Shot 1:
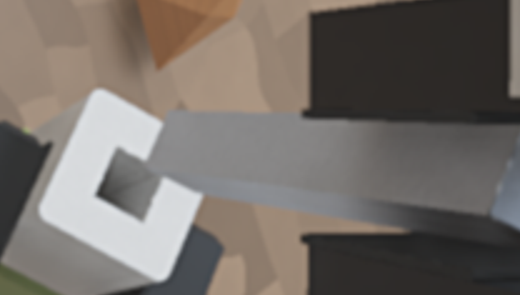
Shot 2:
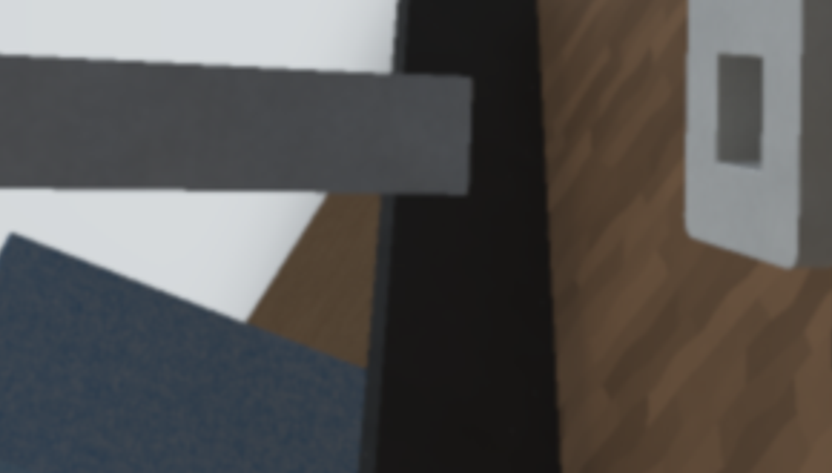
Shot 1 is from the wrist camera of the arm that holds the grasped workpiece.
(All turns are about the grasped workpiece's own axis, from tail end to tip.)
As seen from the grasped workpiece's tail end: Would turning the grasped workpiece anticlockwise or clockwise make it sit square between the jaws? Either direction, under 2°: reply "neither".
anticlockwise
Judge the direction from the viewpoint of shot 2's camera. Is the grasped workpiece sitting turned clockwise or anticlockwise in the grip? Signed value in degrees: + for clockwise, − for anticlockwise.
+25
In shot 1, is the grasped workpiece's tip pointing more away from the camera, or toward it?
away
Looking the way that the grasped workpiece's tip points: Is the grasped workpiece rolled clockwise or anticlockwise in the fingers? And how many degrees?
clockwise, 25°
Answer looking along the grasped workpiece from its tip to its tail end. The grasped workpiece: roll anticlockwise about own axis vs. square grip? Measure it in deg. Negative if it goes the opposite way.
+25
